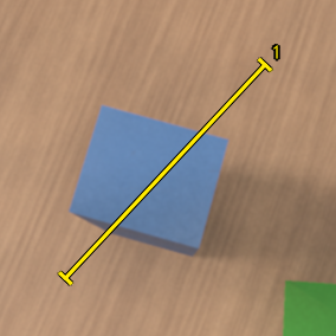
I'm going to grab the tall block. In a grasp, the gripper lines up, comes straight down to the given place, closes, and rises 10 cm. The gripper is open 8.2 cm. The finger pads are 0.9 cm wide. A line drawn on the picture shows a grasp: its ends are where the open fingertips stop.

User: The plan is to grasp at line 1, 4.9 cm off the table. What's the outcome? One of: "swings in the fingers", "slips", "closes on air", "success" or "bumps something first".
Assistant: success
